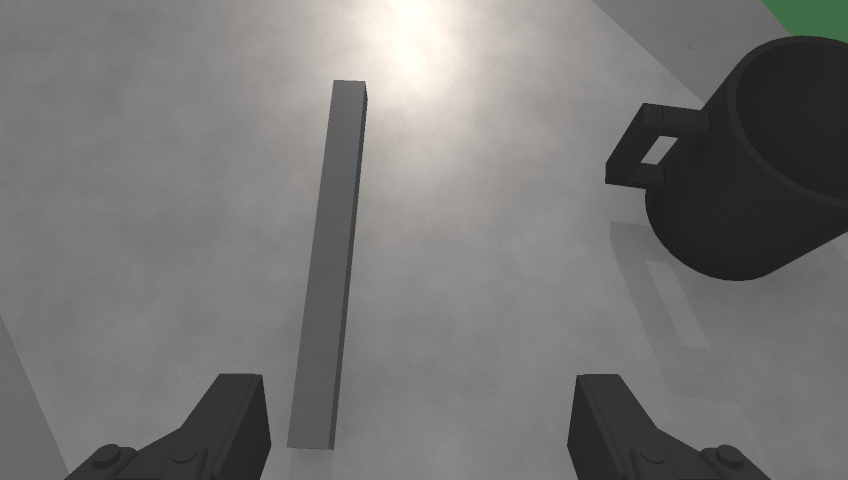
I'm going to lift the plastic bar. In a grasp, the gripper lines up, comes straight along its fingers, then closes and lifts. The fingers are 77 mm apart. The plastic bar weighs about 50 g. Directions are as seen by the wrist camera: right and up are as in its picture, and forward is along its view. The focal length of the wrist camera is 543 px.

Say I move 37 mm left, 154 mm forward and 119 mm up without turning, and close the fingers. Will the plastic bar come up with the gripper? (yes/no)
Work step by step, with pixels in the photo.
Open fingertips: (281, 98) and (425, 99)
Their height above the table: 21 mm
Way in: clear.
The fingers overlap it by 5 mm from their tips.
Width at the pads: 17 mm
Once gripped, the pads press on it about 5° from head-on.
Weight: about 50 g
Center of mass: (333, 245)
The pads can hold that.
Answer: yes

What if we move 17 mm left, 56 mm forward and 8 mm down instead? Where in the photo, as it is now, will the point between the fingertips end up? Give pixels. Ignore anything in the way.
(373, 383)
